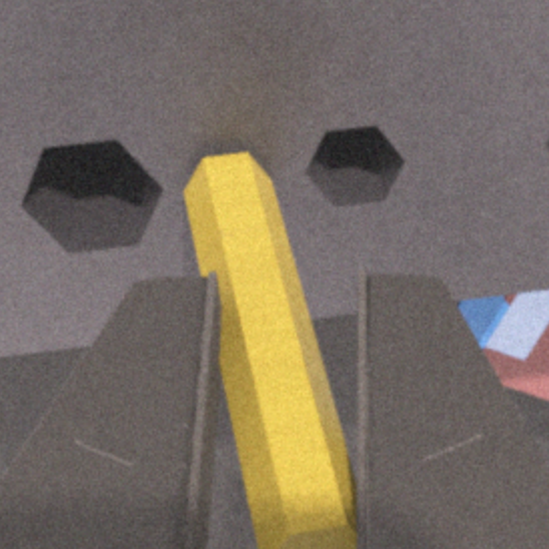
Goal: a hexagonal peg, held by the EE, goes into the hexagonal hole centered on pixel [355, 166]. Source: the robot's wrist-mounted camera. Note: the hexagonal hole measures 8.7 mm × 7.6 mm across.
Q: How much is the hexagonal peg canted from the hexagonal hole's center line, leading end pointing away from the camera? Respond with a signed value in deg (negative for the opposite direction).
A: -8
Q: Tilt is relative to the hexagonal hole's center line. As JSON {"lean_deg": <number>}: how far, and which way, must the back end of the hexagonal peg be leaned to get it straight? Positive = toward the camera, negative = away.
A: {"lean_deg": 8}
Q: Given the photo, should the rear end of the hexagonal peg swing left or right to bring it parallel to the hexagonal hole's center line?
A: Left
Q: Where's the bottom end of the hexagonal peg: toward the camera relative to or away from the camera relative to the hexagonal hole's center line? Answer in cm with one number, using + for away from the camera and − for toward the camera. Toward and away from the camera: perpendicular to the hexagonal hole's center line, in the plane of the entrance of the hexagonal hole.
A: 0.03
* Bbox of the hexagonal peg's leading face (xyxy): [186, 153, 268, 217]
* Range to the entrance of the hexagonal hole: 12.9 cm
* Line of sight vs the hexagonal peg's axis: 38 deg
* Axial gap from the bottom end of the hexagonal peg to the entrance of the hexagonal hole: 0.08 cm
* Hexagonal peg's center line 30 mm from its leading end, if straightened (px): [232, 406]
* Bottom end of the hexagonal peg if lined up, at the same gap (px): [356, 171]
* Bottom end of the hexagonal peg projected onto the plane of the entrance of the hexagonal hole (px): [227, 181]
